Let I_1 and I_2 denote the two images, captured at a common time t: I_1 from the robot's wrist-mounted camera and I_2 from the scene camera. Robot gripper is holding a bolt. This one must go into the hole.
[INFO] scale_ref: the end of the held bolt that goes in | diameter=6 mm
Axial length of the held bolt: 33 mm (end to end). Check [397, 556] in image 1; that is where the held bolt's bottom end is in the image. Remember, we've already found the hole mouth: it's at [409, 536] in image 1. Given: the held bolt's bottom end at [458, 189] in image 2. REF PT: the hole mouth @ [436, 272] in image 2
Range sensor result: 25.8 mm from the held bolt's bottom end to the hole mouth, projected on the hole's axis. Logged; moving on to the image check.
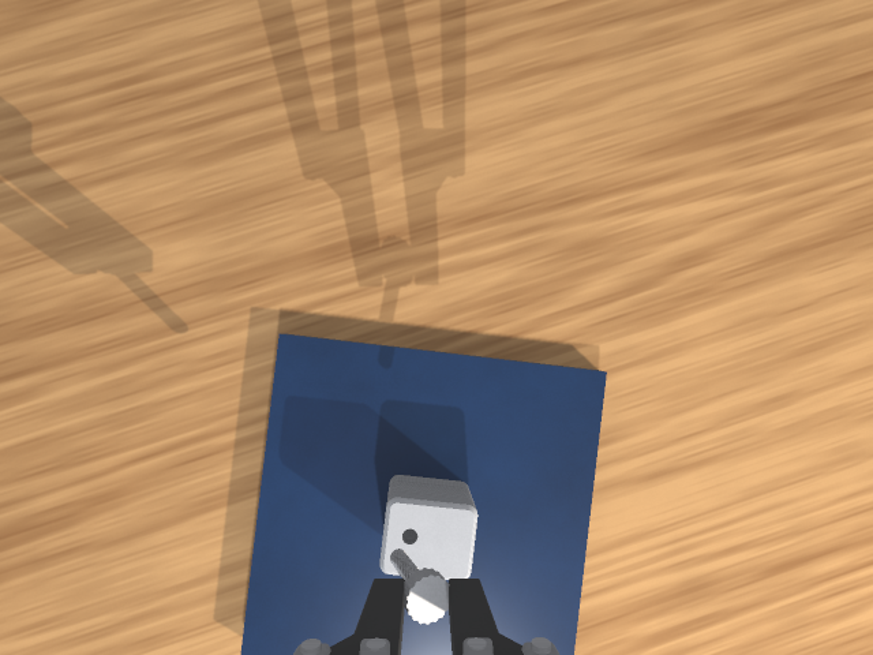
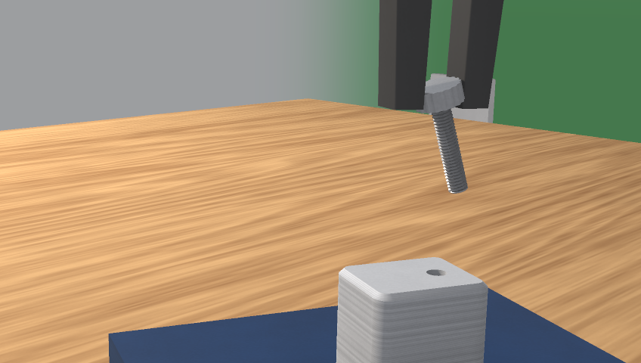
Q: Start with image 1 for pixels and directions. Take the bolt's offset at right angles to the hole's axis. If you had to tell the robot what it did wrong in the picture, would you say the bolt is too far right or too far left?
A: I'd say it's too far left.

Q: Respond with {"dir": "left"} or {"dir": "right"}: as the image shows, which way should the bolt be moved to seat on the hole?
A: {"dir": "right"}

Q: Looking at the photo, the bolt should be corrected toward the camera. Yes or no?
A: No

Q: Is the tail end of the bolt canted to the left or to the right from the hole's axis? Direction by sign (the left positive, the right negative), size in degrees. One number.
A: -18

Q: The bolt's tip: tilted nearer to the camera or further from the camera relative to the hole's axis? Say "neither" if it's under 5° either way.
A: neither
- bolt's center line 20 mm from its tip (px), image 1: [415, 581]
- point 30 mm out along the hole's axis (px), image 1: [409, 569]
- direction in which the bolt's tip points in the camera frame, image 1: [-0.35, 0.00, 0.93]
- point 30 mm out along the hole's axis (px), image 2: [441, 174]
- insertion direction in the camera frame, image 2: [-0.02, 0.98, 0.21]
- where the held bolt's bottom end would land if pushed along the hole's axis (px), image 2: [453, 273]
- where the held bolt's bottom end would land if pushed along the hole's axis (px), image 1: [399, 529]

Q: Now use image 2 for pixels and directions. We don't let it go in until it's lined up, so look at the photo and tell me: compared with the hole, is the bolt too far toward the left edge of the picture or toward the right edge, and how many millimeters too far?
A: Toward the right edge, 5.0 mm

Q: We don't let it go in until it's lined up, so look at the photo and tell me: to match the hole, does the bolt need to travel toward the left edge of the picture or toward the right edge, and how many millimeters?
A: Toward the left edge, 5.0 mm
